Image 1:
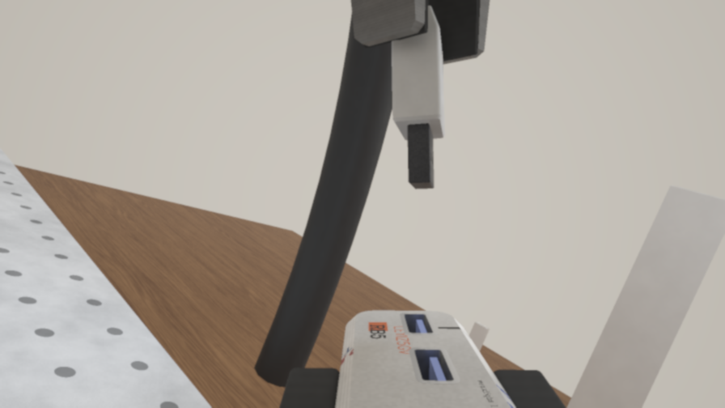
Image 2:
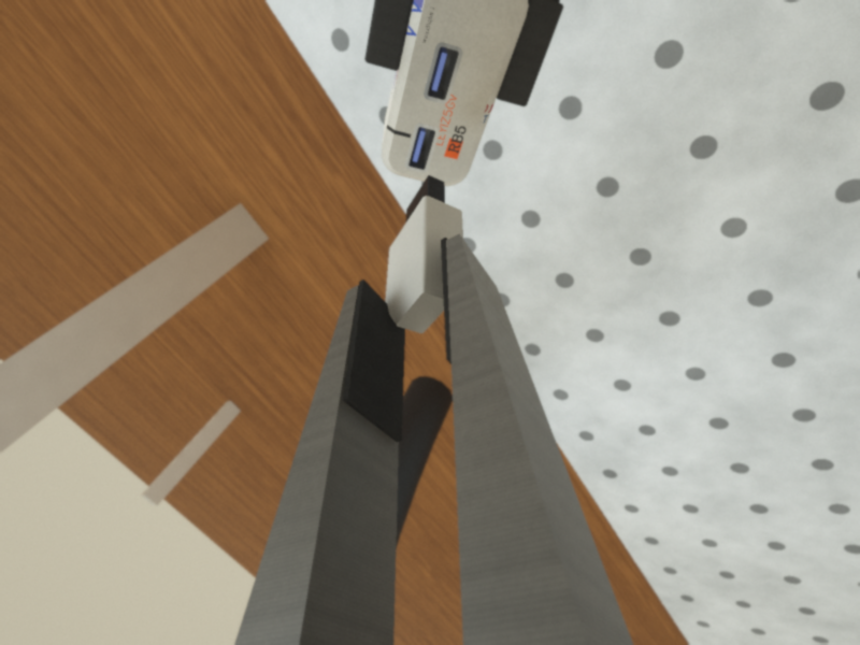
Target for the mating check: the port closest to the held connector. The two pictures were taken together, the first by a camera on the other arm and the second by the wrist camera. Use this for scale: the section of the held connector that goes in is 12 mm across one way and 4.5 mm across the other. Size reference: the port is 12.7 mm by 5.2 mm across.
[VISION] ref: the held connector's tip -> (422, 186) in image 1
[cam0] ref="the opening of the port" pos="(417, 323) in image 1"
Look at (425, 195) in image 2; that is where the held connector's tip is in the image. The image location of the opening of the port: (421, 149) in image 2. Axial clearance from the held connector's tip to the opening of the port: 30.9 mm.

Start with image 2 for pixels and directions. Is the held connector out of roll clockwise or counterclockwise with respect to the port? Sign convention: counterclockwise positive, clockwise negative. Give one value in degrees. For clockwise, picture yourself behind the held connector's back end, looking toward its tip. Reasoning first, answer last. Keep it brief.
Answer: Across its tip, its midline runs from (416, 192) to (433, 199)
Matched to the port, that would run from (416, 193) to (433, 197)
So it's rolled about 13° clockwise
So: -13
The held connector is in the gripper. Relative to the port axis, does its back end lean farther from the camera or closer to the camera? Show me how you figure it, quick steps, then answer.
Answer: Tip at (425, 195)
30 mm back along its center line: (423, 290)
If it were straight, that would be at (426, 275)
The difference has a component of 15.3 px farther from the camera
At about 3.71 px/mm, that's 15.3 / 3.71 = 4.1 mm
Its back end leans asin(4.1 / 30) = 8° that way, so its tip points closer to the camera
So: Farther
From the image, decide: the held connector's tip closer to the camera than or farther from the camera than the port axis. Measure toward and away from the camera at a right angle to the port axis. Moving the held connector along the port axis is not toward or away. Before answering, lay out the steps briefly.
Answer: Image 2: tip at (425, 195), port at (421, 149)
Image 1: tip at (422, 186), port at (417, 323)
Let g be the gap along the axis, d the offset away from image 2's camera, and s the offset to the right in image 2
s ≈ 0.7 mm
In image 2 it looks 10.8 mm out along the axis: 0.44 g + 0.9 d - 0.01 s = 10.8
In image 1 it looks 28.3 mm out along the axis: 0.95 g + 0.3 d - 0.12 s = 28.3
Solving: g = 30.8 mm, d = -3.1 mm
So: Closer
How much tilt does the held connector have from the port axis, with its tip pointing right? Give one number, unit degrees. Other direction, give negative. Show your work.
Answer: Tip at (425, 195)
30 mm back along its center line: (423, 290)
If it were straight, that would be at (426, 275)
The difference has a component of 3.1 px left
At about 4.93 px/mm, that's 3.1 / 4.93 = 0.6 mm
Its back end leans asin(0.6 / 30) = 1° that way, so its tip points right
So: 1
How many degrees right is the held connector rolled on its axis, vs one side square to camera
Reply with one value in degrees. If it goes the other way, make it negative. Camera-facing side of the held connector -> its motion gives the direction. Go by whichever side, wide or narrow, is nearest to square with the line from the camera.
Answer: 27
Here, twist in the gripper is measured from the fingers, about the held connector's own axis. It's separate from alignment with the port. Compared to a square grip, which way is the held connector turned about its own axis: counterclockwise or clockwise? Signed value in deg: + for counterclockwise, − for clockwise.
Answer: 30
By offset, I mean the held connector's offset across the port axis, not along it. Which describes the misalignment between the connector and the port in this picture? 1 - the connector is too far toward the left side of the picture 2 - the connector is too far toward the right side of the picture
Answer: 2
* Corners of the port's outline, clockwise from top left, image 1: (403, 314), (425, 314), (433, 333), (409, 333)
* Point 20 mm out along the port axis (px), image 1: (418, 235)
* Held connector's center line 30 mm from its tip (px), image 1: (419, 49)
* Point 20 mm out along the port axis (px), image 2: (421, 184)
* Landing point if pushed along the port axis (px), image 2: (424, 138)
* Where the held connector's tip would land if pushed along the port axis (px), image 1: (419, 328)
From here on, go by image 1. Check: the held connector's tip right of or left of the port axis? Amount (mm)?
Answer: Right, 0.5 mm
